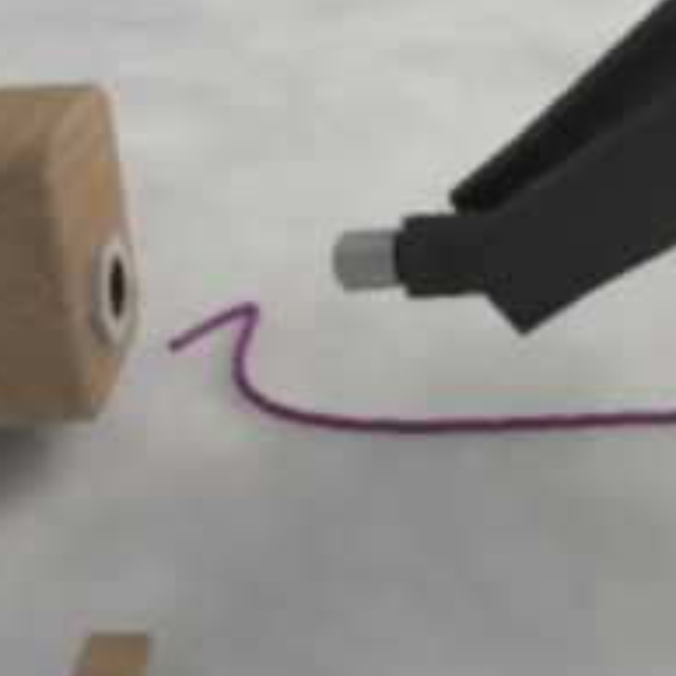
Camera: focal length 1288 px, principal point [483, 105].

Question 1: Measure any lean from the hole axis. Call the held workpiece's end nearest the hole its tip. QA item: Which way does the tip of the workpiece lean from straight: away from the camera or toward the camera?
The tip leans 7.0° away from the camera.
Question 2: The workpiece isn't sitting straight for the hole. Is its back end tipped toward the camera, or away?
Toward
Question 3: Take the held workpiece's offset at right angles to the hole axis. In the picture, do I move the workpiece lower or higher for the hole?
Move it lower in the picture.
